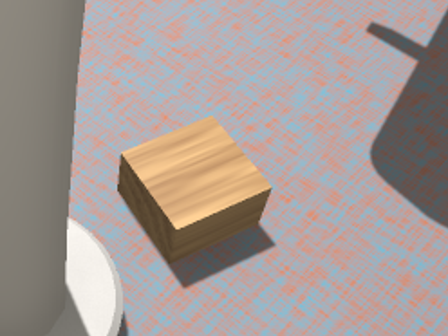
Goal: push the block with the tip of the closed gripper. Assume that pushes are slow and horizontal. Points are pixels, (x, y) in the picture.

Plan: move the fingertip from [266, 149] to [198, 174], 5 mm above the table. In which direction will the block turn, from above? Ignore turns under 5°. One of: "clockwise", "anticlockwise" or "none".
anticlockwise
